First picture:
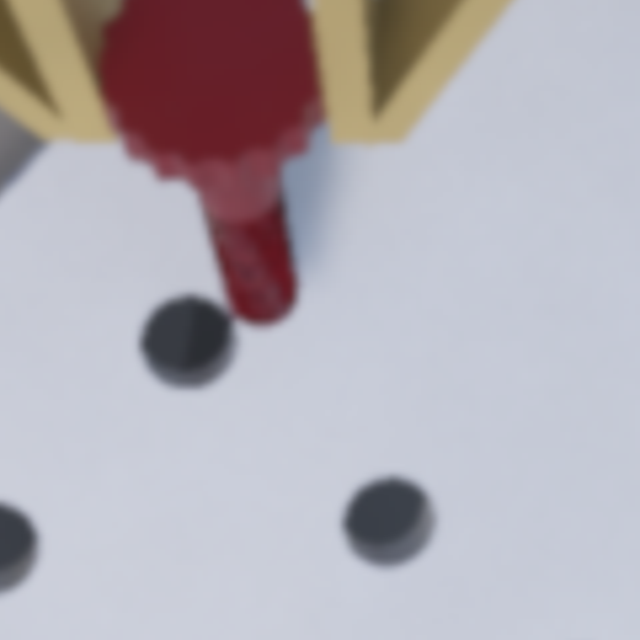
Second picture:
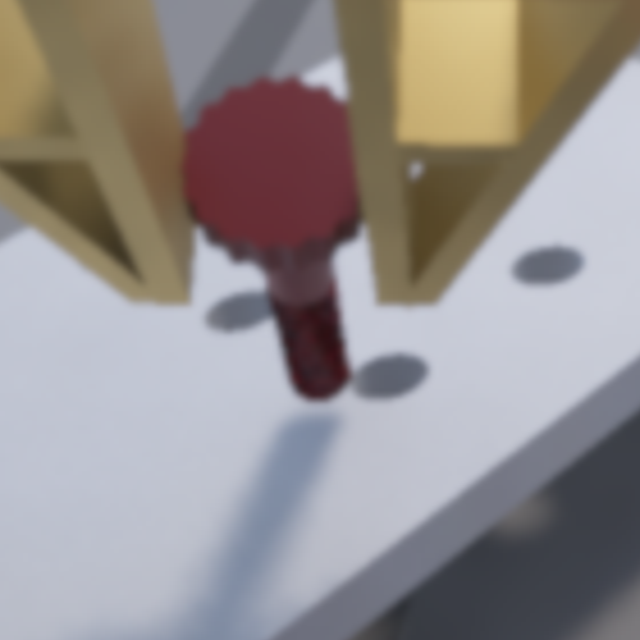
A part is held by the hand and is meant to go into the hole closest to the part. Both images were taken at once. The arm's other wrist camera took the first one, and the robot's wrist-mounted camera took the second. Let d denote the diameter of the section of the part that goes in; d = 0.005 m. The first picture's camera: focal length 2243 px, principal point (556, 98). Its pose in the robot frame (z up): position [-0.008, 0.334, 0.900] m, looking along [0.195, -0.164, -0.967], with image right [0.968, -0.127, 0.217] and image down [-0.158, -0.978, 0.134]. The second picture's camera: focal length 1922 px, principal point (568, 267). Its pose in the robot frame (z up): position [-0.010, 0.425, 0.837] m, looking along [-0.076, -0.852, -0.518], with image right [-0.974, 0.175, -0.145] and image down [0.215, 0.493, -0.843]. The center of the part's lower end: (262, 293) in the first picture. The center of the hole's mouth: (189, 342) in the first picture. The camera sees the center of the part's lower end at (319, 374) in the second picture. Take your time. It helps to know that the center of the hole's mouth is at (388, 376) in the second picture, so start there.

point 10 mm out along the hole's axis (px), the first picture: (198, 381)
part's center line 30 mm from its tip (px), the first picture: (219, 92)
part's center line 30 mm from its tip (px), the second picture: (283, 191)
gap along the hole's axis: 4 mm
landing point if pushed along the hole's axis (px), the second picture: (329, 413)
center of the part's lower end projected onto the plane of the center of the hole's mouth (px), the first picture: (257, 281)

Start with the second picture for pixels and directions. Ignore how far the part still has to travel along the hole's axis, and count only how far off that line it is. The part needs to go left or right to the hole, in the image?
Right

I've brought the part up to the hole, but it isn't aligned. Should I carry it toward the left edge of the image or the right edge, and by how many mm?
The right edge, 5 mm

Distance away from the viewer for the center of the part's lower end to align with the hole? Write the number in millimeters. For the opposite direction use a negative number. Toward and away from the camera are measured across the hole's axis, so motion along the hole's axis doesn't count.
+3

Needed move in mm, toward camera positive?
-3 mm

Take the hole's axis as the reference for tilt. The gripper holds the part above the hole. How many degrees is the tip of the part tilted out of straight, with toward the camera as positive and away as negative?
-35°

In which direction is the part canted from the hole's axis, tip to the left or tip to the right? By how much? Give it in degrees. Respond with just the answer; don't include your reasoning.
left, 2 degrees

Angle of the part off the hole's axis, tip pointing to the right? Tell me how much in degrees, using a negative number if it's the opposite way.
-2

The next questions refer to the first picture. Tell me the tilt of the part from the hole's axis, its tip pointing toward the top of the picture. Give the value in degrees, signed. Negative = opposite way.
-33

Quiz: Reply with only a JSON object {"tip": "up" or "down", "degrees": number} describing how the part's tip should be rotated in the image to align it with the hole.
{"tip": "up", "degrees": 33}
